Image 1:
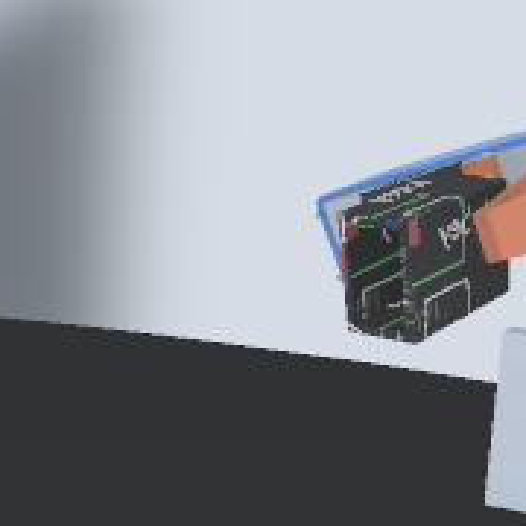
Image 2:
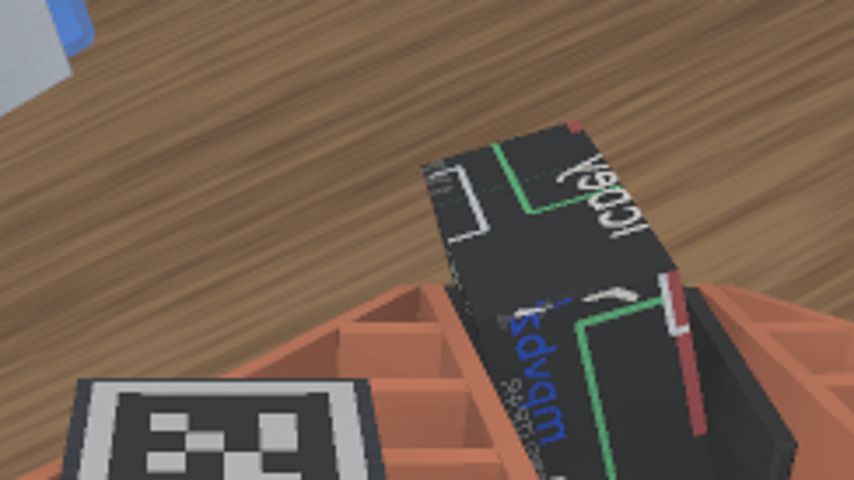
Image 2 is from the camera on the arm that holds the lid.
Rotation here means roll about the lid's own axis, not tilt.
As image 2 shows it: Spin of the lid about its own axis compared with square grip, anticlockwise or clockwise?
Anticlockwise
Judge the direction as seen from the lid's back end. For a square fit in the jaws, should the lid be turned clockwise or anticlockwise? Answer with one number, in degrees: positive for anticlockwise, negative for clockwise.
-18
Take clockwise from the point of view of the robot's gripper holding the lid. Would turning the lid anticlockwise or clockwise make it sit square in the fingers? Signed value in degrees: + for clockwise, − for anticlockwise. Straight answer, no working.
+18
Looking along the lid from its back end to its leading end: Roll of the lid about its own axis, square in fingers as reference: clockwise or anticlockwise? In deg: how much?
18 deg anticlockwise
